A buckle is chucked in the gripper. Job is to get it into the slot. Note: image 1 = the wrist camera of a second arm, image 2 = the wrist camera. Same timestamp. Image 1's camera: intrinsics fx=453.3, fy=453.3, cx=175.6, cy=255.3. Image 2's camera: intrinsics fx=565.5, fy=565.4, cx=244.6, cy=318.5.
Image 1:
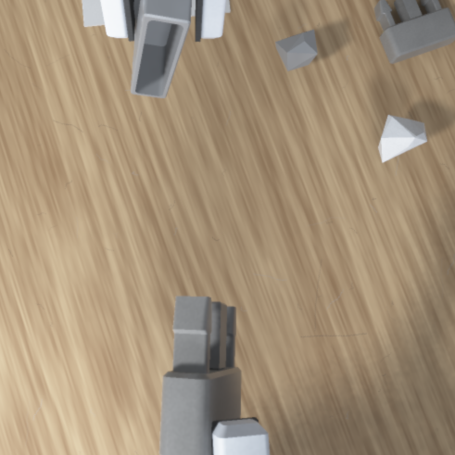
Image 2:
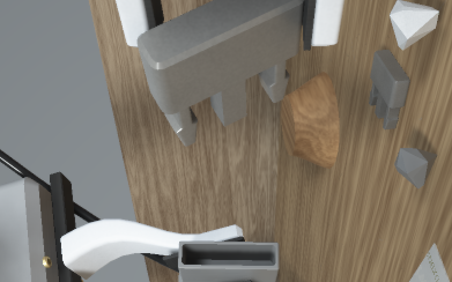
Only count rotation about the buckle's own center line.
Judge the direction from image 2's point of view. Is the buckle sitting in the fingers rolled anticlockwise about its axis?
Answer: yes
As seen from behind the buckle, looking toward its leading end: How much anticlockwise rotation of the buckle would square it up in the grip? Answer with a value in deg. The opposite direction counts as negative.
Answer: -29
